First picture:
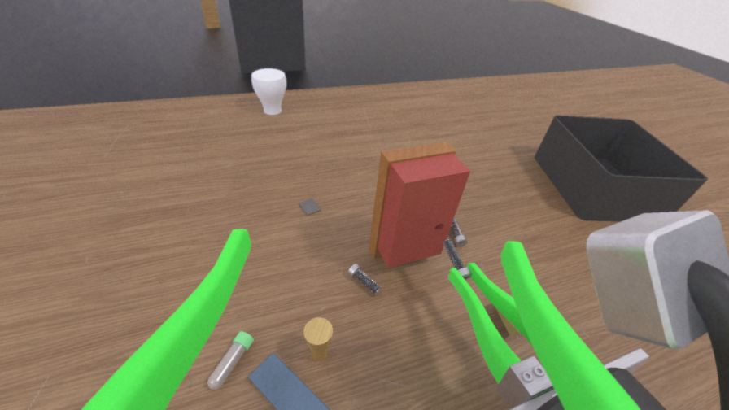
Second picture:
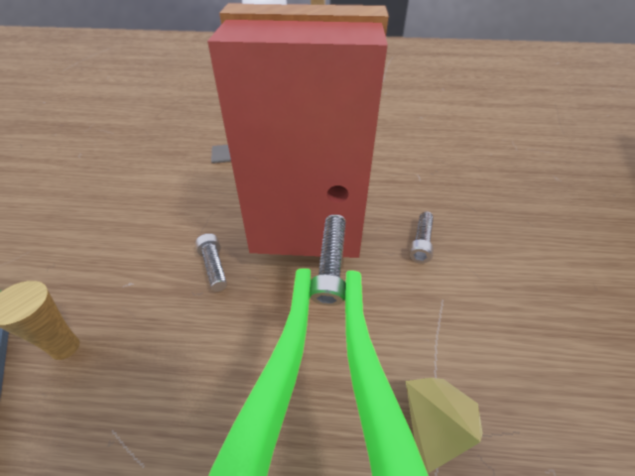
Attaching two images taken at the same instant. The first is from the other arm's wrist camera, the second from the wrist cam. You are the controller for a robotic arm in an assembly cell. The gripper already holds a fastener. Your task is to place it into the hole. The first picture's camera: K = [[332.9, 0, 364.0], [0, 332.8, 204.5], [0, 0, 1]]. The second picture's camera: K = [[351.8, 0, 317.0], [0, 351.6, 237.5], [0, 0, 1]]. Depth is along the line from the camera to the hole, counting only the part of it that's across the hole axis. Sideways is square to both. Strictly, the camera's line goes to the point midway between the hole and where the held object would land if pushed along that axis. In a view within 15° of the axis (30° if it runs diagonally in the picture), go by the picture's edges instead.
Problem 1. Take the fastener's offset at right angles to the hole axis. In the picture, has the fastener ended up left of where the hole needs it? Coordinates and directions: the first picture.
Yes
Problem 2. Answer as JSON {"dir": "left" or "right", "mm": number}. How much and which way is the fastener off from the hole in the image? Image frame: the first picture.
{"dir": "left", "mm": 1.2}
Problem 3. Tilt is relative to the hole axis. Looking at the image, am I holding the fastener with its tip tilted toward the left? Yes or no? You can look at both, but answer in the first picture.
No
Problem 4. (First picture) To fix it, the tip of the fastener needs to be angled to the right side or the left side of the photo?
It needs to be angled to the left side.
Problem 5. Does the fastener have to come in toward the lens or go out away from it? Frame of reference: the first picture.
in
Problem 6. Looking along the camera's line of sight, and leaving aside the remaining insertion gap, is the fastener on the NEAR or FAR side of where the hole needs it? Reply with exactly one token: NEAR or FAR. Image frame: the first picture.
FAR
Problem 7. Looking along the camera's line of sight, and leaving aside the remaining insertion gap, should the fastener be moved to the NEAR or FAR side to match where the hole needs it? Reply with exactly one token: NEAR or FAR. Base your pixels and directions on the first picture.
NEAR
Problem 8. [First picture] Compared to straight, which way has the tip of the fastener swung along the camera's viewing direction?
Toward the camera
